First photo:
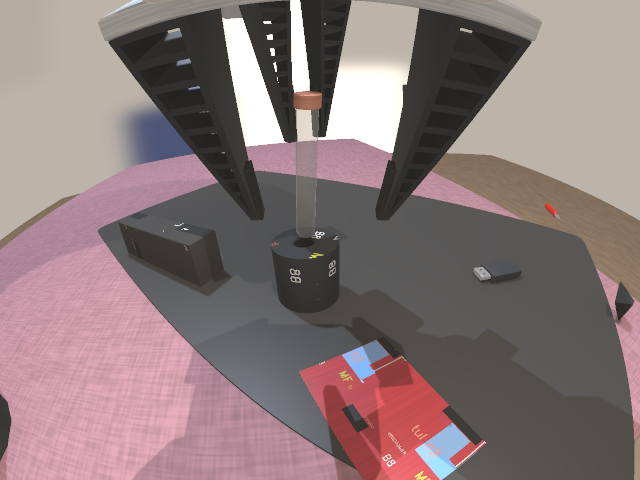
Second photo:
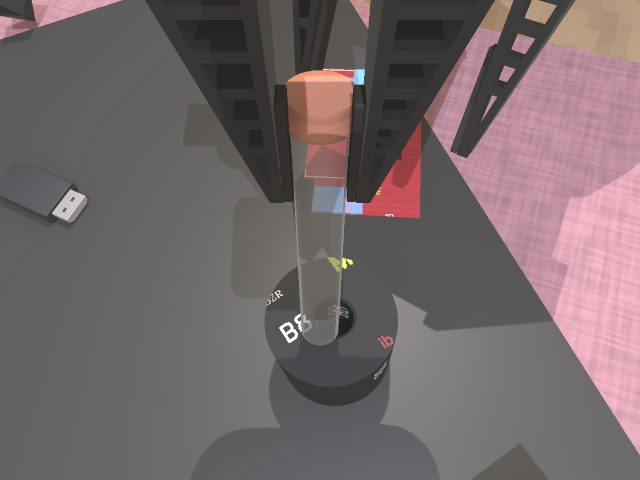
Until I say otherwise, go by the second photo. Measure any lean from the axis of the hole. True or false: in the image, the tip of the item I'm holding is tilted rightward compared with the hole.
False
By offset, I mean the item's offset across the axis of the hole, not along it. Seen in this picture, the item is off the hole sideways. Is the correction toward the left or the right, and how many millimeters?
Toward the right, 5 mm
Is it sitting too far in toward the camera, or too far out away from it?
Too far in toward the camera
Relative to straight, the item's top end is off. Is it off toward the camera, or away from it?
away
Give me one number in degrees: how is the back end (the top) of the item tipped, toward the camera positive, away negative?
-13°
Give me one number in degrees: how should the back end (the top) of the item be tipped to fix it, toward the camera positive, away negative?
+13°
